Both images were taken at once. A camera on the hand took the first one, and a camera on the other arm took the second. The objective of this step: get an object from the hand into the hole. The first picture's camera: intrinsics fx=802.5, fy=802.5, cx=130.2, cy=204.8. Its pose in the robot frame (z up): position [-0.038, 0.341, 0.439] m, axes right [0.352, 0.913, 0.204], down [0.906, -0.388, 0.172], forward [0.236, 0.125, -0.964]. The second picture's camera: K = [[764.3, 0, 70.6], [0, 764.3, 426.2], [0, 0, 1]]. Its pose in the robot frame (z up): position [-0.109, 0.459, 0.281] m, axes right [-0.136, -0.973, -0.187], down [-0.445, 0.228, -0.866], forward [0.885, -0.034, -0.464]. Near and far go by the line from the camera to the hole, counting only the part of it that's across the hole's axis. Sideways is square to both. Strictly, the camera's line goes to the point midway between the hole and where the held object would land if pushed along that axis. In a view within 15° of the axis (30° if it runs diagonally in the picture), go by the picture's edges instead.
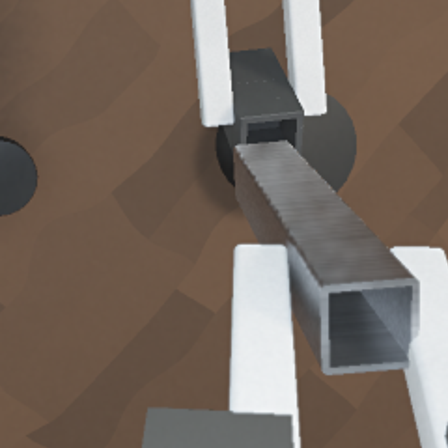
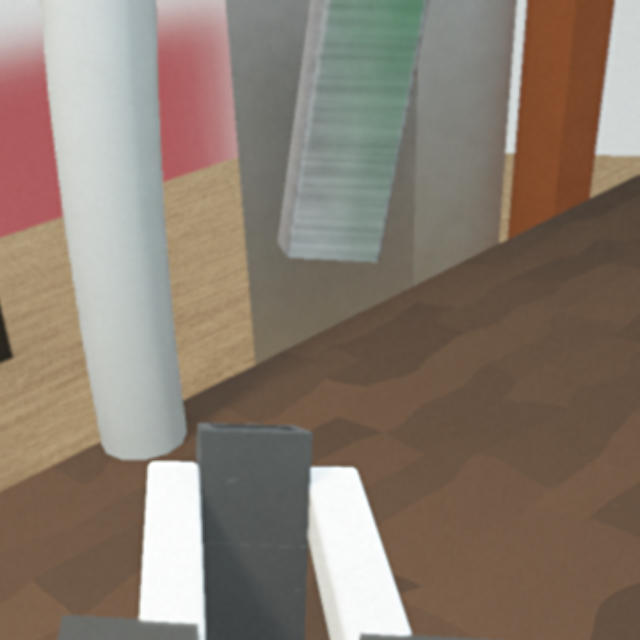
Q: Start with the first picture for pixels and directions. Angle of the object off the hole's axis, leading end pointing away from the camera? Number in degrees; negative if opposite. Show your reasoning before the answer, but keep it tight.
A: If it were straight, the object would be seen about 37° from end-on
It's seen about 17° from end-on
Its rear end leans 37 - 17 = 20° closer to the camera, so its leading end points farther from the camera
So: 20
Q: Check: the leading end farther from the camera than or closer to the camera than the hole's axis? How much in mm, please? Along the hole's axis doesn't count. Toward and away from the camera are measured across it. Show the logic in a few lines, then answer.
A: The first picture: leading end at [262, 170], hole at [271, 142]
The second picture: leading end at [325, 250], hole at [250, 426]
Let g be the gap along the axis, d the offset away from the first picture's camera, and s the offset to the right in the first picture
s ≈ -5.4 mm
In the first picture it looks 5.9 mm out along the axis: 0.59 g + 0.81 d + 0.01 s = 5.9
In the second picture it looks 31.0 mm out along the axis: 1.0 g + 0.05 d - 0.02 s = 31.0
Solving: g = 31.7 mm, d = -15.7 mm
So: closer, 15.7 mm
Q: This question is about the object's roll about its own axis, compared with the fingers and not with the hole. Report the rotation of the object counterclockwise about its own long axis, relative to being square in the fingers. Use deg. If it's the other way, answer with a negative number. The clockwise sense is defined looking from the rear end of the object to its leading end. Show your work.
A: Across its leading end, its midline runs from [234, 172] to [290, 167]
Square in the fingers, that would run from [234, 171] to [290, 169]
So it's rolled about 3° counterclockwise
So: 3
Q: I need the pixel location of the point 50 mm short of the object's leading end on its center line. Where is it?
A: [302, 229]
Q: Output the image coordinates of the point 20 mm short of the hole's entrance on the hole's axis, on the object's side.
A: [287, 179]
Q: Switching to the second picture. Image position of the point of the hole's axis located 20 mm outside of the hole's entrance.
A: [254, 323]
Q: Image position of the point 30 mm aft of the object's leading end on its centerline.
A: [357, 59]
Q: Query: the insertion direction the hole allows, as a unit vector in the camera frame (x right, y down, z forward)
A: [-0.02, 1.00, 0.06]
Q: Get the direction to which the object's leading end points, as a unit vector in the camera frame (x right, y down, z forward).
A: [-0.03, 0.91, 0.41]
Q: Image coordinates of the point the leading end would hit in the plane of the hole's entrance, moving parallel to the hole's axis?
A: [318, 432]
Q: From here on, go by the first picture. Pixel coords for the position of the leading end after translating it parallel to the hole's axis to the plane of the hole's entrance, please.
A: [238, 110]
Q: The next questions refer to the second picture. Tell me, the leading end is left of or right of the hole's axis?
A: right
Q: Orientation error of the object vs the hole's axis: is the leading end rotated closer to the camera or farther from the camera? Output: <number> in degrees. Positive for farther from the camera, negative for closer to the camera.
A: 20
